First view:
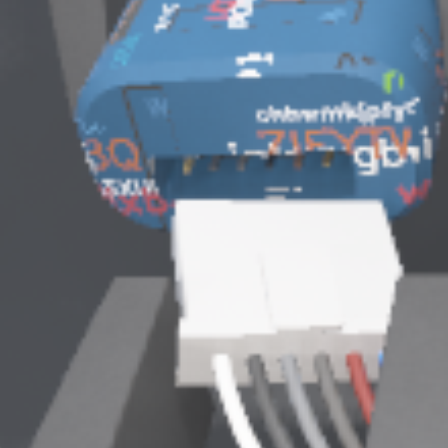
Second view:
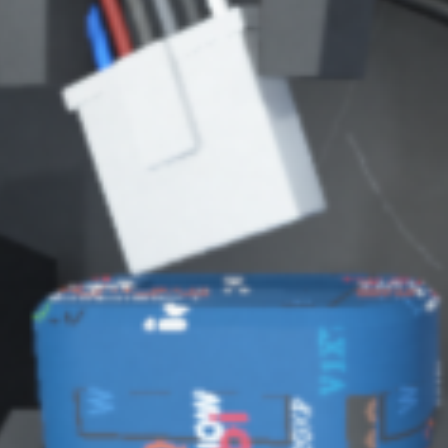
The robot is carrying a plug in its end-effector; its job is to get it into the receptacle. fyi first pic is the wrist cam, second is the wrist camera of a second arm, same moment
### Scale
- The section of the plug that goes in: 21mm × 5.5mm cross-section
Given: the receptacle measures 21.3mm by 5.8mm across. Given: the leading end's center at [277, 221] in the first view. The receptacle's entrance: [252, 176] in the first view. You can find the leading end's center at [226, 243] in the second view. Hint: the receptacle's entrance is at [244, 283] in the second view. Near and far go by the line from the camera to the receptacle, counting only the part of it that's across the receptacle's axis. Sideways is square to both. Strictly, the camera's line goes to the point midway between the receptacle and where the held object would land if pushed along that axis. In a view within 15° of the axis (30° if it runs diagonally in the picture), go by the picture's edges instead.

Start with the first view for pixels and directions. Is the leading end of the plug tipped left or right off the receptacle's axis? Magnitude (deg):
16° left

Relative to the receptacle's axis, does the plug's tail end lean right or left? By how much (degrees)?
16° right

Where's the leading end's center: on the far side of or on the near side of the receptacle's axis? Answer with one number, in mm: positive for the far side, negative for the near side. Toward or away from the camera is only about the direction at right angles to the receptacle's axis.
1.7

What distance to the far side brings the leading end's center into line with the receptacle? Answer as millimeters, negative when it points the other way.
-1.7

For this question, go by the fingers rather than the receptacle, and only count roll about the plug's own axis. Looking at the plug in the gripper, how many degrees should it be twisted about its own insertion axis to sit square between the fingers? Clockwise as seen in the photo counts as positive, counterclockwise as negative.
-17°

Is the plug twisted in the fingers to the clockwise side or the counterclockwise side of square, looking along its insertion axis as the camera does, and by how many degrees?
the clockwise side, 17 degrees

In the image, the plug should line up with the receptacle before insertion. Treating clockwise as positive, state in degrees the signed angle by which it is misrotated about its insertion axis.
+17°

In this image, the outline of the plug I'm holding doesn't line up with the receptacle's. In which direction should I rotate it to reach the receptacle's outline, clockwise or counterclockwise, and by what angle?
Counterclockwise, 17°.
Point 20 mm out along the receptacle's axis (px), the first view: [207, 317]
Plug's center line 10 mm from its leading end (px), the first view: [289, 286]
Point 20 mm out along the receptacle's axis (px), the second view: [241, 66]
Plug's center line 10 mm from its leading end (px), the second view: [194, 144]
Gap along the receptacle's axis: 3.4 mm
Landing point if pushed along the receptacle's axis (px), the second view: [227, 278]
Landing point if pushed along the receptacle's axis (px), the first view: [283, 199]

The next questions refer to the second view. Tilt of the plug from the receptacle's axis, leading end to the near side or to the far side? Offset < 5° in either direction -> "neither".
Near side

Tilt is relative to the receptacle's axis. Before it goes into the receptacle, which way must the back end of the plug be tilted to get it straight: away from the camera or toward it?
The back end must be tilted 6° toward the camera.
